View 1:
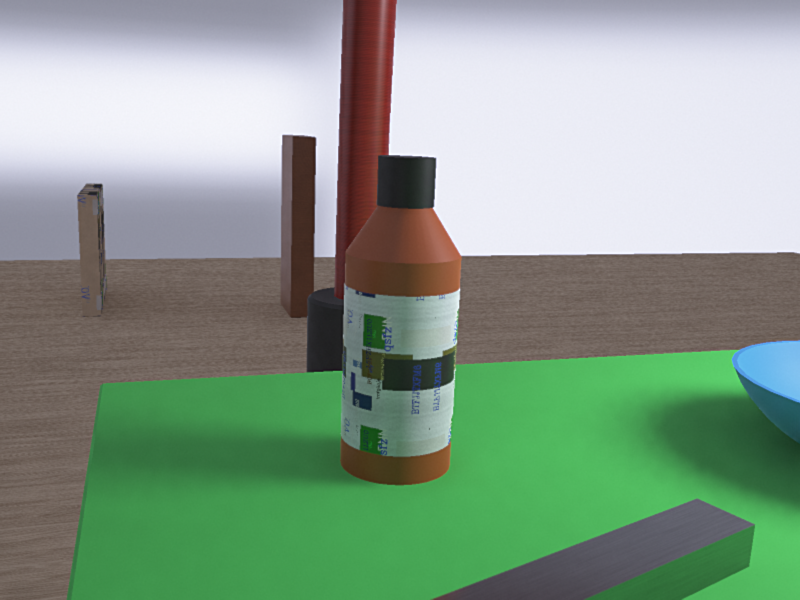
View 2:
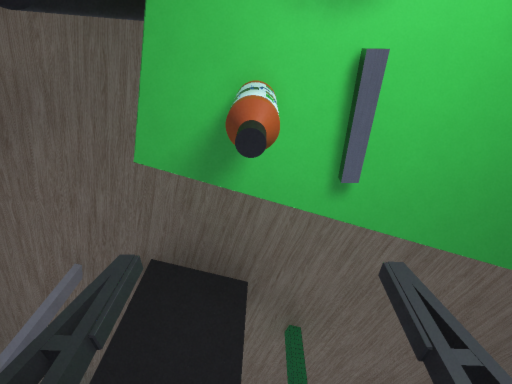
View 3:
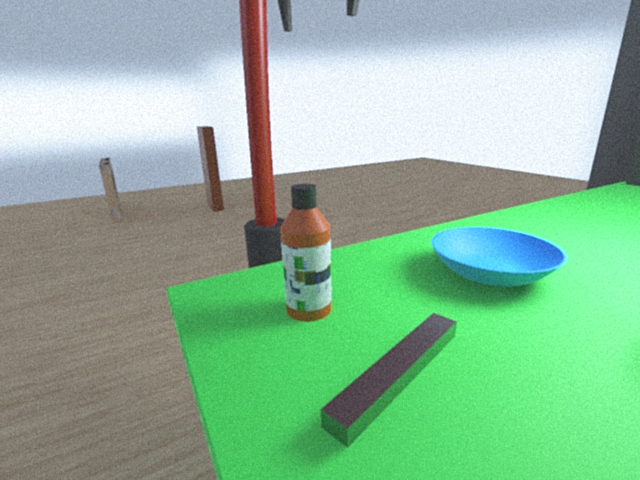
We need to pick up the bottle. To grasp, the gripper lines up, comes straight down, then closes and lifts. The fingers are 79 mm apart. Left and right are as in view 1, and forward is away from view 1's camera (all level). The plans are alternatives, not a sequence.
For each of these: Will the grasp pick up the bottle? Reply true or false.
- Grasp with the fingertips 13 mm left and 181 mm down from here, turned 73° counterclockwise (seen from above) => true
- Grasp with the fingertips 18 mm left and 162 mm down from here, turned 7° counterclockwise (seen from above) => true
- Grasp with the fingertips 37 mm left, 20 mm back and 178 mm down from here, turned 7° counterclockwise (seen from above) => false
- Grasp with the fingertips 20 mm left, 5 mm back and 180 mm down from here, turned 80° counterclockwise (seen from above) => true
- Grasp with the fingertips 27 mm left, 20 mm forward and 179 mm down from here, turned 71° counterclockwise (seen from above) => false
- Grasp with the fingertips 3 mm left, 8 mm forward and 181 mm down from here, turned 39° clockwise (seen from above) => false
